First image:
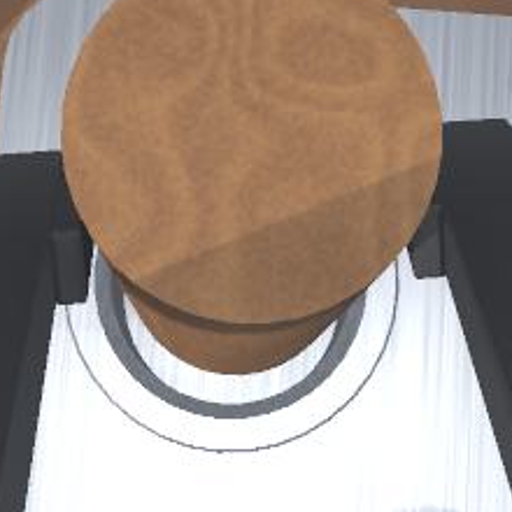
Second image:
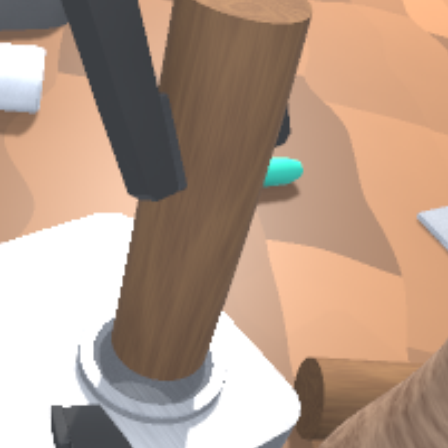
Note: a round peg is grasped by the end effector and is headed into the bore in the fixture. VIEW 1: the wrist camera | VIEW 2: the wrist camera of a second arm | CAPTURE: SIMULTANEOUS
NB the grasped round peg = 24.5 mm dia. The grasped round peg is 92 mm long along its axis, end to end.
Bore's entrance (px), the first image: [230, 277]
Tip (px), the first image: [235, 263]
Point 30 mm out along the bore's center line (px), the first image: [229, 251]
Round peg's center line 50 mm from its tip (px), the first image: [241, 208]
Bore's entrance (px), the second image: [153, 355]
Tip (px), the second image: [159, 342]
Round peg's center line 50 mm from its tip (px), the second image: [202, 180]
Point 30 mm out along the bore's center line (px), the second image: [178, 269]
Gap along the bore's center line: 6.3 mm
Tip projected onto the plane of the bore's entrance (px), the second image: [154, 358]
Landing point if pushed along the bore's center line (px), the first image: [235, 268]

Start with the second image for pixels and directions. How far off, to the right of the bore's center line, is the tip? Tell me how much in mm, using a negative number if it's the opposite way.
0.5

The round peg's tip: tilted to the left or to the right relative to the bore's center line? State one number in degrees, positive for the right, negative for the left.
0

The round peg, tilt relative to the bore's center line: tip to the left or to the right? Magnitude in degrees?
0°

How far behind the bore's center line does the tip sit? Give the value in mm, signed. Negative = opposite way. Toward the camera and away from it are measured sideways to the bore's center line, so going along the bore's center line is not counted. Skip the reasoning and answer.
-1.0

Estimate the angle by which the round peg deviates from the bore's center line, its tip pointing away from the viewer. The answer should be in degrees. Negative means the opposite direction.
1

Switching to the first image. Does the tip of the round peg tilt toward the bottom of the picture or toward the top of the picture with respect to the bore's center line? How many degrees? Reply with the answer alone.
0°
